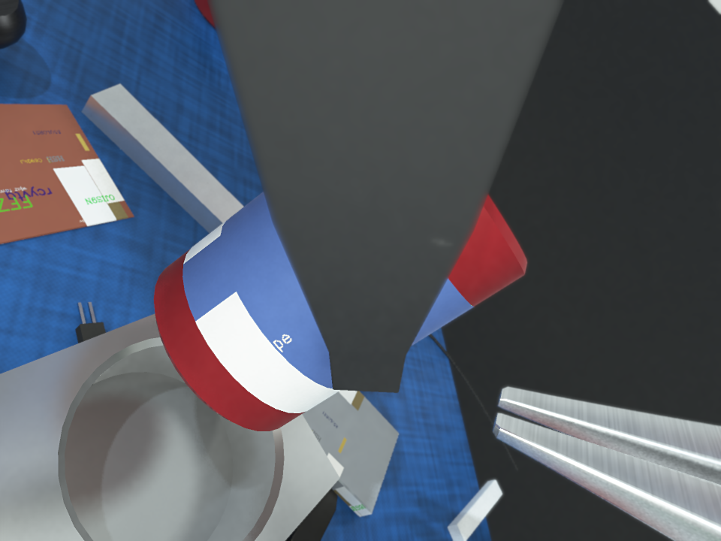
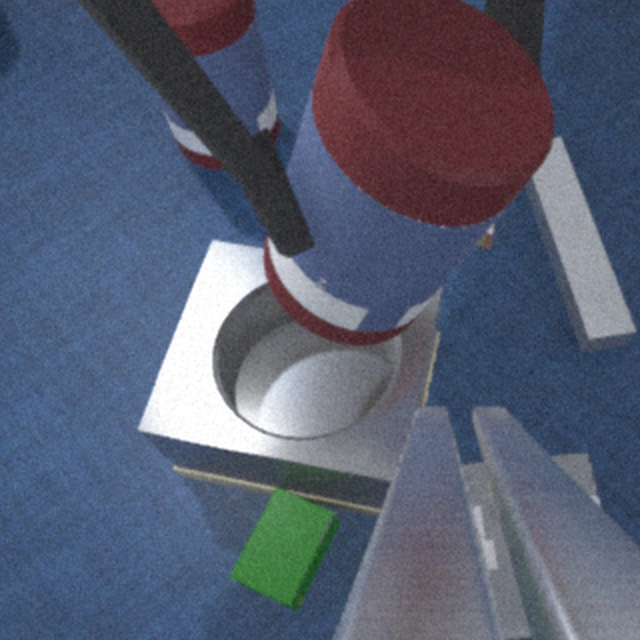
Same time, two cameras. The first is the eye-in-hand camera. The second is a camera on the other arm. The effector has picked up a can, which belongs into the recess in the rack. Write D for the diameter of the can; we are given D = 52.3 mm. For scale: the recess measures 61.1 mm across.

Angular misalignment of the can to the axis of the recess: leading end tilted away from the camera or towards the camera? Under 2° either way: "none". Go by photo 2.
away
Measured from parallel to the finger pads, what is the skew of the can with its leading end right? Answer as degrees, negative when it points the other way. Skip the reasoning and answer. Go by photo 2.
-18
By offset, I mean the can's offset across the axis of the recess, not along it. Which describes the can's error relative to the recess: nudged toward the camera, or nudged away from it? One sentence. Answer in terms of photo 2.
It's nudged away from the camera.
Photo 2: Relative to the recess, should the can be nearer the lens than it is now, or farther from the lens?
Nearer
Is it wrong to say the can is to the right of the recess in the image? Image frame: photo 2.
No
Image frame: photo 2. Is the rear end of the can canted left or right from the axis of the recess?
right
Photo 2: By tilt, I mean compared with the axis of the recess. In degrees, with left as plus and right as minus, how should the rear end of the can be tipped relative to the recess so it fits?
+21°
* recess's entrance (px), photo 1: (189, 445)
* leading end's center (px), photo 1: (227, 345)
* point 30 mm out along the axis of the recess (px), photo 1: (250, 415)
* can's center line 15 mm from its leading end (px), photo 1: (269, 316)
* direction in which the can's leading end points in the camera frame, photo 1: [-0.80, 0.55, 0.23]
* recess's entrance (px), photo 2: (306, 351)
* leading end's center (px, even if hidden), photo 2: (344, 273)
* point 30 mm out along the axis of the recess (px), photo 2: (292, 301)
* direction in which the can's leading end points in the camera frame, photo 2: [-0.34, 0.33, 0.88]
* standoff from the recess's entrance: 22.3 mm
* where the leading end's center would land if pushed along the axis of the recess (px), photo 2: (349, 312)
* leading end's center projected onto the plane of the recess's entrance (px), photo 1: (187, 372)
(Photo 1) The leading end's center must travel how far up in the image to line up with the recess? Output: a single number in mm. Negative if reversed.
-18.3
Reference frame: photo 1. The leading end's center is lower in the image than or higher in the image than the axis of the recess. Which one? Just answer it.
higher
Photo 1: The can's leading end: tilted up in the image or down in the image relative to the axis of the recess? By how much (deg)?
3° down
